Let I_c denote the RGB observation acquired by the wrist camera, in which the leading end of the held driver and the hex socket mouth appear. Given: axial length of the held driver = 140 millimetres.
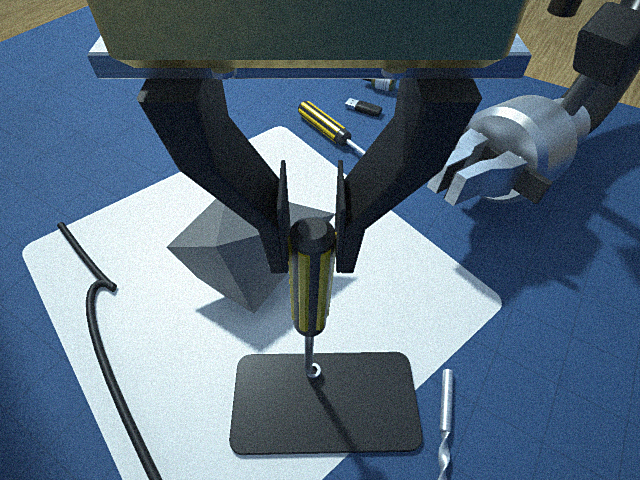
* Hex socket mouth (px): (313, 369)
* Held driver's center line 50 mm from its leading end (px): (309, 337)
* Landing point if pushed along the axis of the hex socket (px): (308, 370)
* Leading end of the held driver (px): (308, 370)
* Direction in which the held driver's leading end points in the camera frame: [-0.03, 0.60, 0.80]
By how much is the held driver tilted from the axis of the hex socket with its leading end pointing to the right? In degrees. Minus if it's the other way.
-1
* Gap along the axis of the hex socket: 0.2 mm
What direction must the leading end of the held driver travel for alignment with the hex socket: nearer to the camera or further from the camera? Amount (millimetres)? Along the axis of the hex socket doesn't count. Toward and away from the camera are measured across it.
Further, 0.4 mm
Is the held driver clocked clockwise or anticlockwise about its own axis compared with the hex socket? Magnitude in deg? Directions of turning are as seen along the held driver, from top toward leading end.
Can't tell exactly from this view: somewhere between 16° clockwise and 14° anticlockwise. A closer look or another angle would help.
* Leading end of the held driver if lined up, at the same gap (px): (313, 369)
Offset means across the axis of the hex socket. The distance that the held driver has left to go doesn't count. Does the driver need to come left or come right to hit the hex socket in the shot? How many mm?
Right, 3.1 mm
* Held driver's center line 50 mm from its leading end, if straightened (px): (306, 335)
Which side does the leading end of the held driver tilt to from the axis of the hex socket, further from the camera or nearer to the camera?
Further
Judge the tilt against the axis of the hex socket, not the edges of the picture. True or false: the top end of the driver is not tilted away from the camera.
True
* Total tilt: 2°
